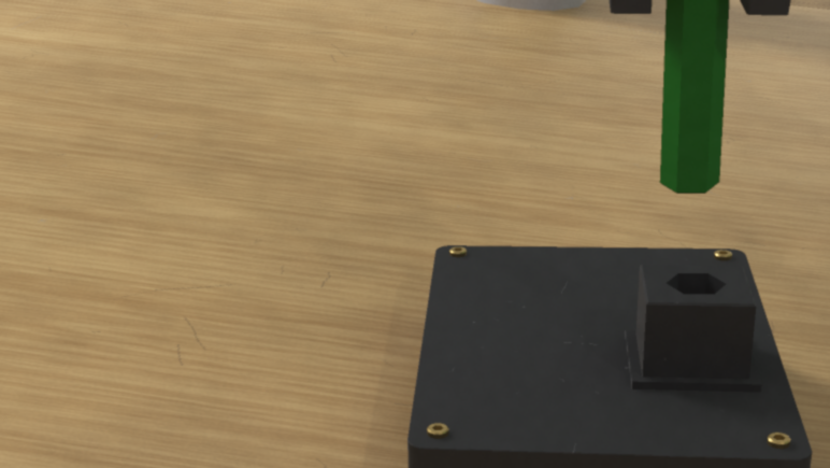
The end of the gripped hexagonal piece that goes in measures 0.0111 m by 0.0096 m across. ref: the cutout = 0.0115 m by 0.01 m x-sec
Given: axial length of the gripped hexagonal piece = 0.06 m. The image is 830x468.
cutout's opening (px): (696, 283)
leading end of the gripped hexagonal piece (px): (689, 184)
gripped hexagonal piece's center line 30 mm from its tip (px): (696, 31)
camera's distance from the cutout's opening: 29.4 cm
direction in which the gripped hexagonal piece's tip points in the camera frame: [0.07, 0.88, 0.46]
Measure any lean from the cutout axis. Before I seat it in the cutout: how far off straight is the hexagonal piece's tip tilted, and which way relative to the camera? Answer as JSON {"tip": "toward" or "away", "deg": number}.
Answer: {"tip": "away", "deg": 3}
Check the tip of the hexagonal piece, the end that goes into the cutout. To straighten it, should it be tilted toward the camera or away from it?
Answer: Toward the camera
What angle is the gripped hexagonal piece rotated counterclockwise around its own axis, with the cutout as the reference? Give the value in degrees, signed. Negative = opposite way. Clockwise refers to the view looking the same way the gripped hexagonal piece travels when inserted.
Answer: -1
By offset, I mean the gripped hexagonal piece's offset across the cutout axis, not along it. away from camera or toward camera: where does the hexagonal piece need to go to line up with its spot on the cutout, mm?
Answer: toward camera, 1 mm
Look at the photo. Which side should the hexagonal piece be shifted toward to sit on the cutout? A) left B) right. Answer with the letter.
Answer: B
